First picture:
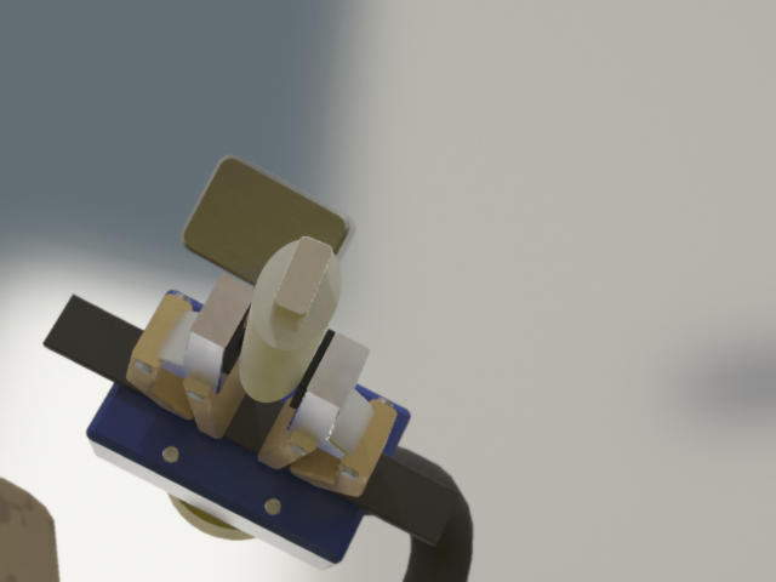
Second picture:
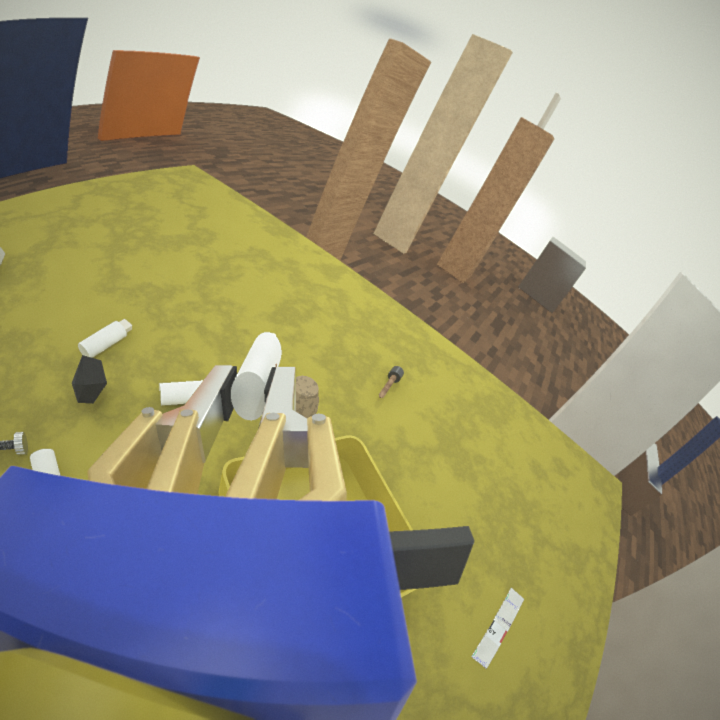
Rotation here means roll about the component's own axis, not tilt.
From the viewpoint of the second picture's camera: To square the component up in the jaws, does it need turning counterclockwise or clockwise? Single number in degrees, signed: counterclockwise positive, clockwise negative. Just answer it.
5

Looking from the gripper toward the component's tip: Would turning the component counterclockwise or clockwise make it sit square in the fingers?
Counterclockwise
